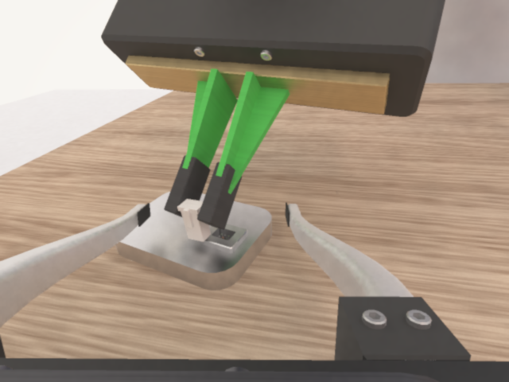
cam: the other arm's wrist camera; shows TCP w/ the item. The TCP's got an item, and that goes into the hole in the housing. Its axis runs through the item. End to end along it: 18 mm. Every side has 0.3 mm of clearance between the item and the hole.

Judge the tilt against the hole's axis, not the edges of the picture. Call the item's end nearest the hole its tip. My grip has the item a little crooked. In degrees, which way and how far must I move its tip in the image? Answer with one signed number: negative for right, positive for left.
4.0°
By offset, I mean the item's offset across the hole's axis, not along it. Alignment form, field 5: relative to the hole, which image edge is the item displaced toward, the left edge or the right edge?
Left edge
